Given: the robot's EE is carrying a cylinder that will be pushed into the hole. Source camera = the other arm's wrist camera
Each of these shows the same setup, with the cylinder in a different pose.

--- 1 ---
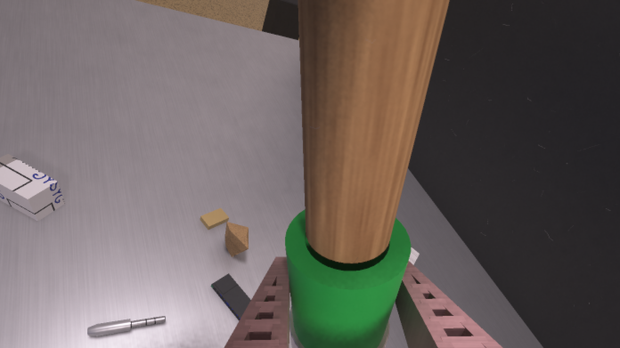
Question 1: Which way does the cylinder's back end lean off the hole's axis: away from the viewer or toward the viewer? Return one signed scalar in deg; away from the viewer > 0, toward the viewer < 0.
0
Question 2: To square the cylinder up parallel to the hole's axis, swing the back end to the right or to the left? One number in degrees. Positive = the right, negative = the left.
0
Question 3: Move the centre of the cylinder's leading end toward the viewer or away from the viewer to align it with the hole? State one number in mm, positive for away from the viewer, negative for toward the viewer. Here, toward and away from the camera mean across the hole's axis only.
0.0
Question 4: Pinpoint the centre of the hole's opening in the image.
(346, 237)

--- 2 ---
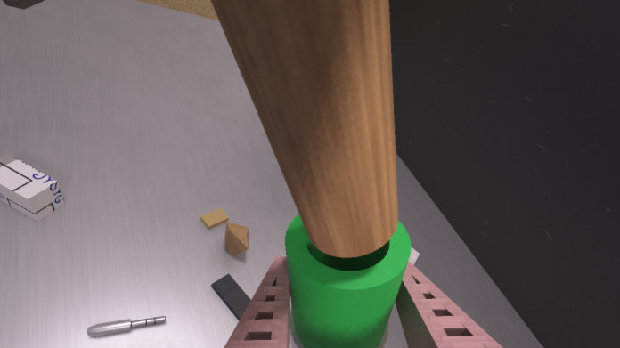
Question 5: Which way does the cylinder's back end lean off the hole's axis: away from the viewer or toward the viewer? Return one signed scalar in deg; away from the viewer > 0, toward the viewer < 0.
-8
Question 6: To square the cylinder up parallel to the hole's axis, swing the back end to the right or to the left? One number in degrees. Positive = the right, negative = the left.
+12
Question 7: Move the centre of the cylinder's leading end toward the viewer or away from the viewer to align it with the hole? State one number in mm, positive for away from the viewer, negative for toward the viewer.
+2.3
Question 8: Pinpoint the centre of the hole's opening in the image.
(346, 237)

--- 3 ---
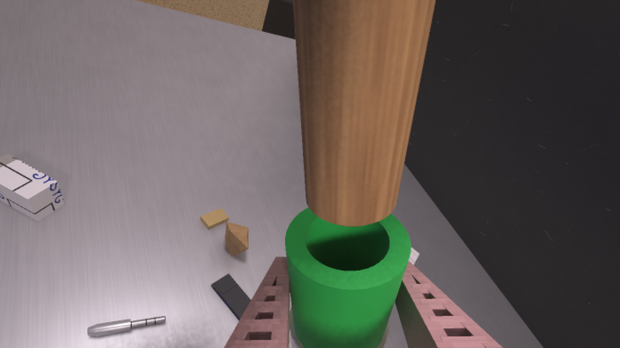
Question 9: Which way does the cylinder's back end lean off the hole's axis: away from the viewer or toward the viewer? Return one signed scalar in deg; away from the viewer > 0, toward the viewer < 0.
+1
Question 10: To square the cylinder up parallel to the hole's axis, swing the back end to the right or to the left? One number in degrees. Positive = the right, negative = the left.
+2
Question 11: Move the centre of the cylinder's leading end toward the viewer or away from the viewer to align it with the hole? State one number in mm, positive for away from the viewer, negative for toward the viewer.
-1.9
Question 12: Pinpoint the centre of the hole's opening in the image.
(346, 237)

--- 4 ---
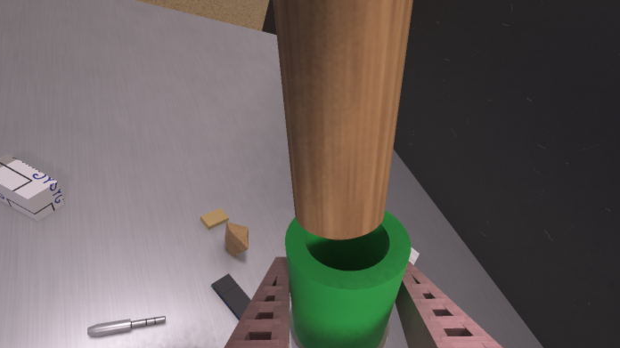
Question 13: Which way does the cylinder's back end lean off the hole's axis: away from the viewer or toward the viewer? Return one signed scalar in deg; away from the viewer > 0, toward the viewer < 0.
+4
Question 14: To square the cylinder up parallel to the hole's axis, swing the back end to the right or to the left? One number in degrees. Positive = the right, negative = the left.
+3
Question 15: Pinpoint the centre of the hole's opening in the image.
(346, 237)

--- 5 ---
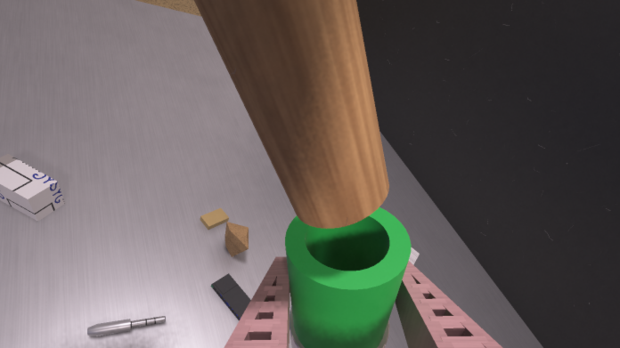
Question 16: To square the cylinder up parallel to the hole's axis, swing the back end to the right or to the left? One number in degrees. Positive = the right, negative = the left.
+17
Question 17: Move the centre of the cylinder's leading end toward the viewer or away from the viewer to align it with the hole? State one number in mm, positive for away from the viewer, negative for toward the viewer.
+1.8
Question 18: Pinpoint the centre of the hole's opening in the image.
(346, 237)

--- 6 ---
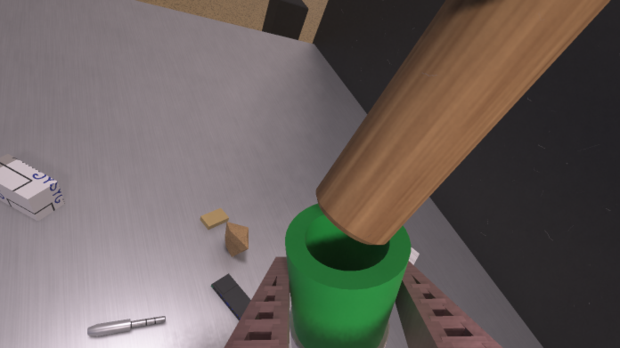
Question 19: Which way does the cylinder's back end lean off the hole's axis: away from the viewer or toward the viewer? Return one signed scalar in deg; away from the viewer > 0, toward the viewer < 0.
+18
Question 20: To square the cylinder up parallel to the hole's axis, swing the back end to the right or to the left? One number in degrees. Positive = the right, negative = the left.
-30
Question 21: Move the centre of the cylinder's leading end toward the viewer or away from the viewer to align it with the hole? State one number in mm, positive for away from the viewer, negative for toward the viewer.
0.0
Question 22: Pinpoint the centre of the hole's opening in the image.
(346, 237)

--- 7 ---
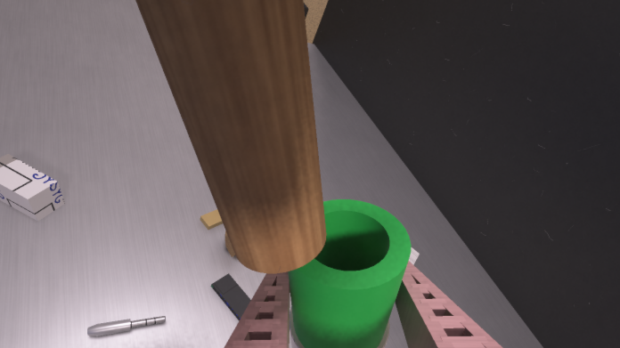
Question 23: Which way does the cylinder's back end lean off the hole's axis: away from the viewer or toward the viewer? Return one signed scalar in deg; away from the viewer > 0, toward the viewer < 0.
+3
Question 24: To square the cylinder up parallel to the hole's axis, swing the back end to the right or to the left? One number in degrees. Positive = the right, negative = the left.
+5
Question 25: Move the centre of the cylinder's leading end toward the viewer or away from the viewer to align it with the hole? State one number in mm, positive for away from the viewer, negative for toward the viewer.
+6.7
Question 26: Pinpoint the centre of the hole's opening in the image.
(346, 237)
